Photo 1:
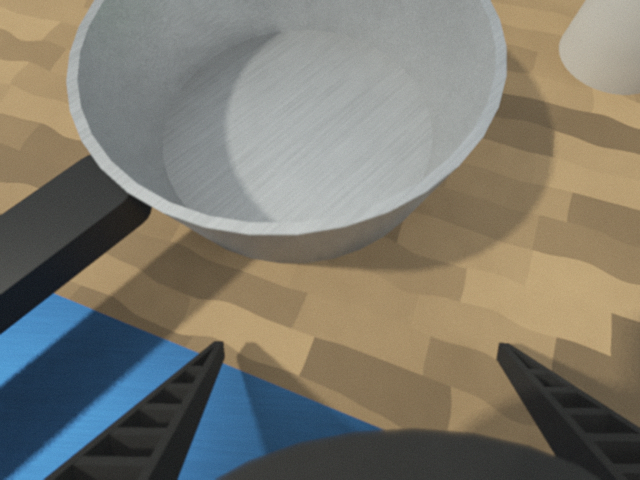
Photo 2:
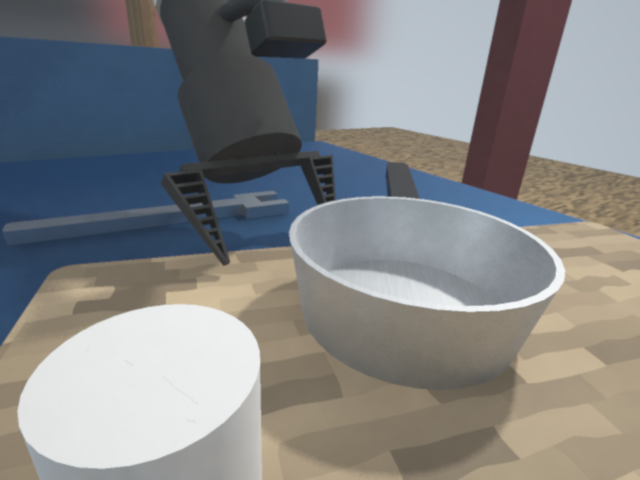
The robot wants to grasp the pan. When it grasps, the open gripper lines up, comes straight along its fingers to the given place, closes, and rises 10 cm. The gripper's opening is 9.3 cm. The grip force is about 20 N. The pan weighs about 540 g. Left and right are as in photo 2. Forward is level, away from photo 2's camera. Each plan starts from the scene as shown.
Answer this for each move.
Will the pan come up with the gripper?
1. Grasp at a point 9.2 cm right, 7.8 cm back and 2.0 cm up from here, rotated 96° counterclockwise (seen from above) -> No
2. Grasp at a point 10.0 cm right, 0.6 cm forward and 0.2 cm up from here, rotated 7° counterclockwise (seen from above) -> No
